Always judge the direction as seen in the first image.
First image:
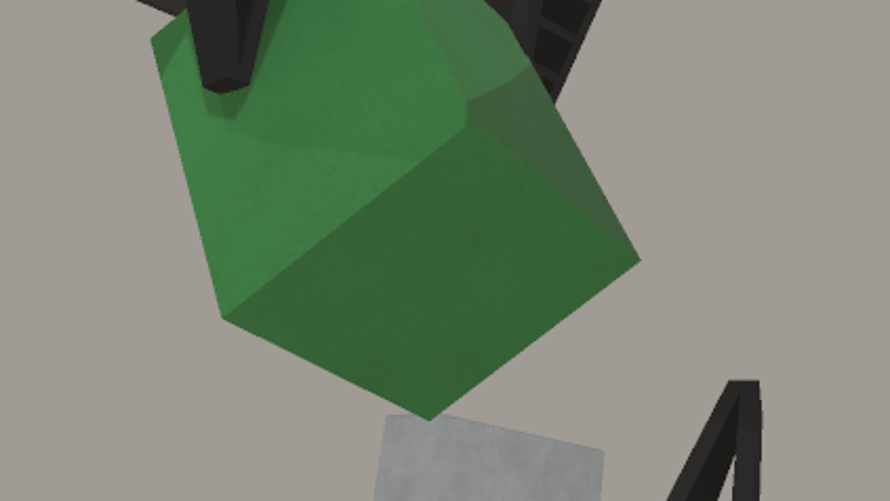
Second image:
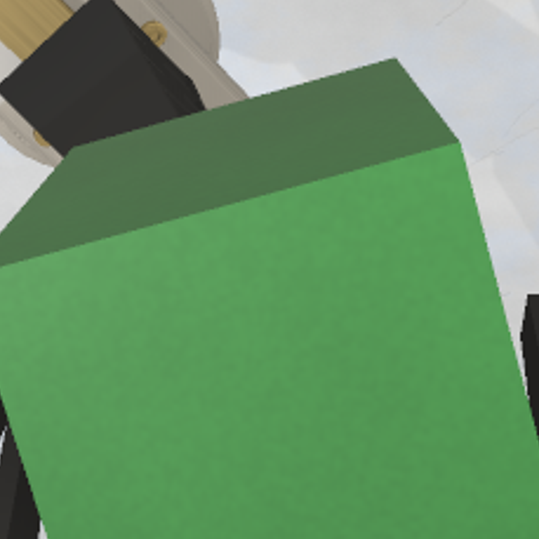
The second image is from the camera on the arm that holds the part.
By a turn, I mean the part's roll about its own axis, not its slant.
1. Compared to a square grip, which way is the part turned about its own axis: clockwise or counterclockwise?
clockwise
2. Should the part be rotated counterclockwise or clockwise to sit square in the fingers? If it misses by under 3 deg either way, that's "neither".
counterclockwise
